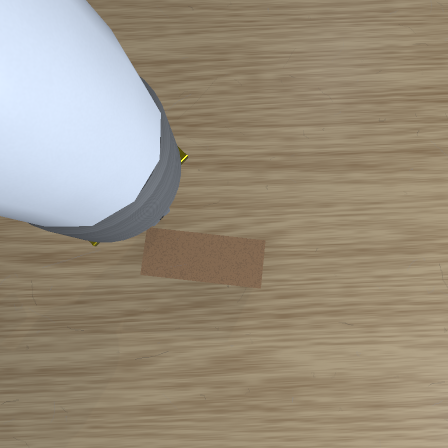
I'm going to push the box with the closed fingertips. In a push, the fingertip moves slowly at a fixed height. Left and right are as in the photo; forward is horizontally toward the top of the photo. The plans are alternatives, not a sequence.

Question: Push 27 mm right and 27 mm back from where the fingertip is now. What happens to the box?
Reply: It slides, and turns counterclockwise by about 10° (seen from above).

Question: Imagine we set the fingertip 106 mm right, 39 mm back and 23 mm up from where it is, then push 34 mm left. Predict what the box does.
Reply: It slides along with almost no turn.

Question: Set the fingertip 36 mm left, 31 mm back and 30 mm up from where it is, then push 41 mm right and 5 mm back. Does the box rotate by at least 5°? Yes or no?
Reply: No
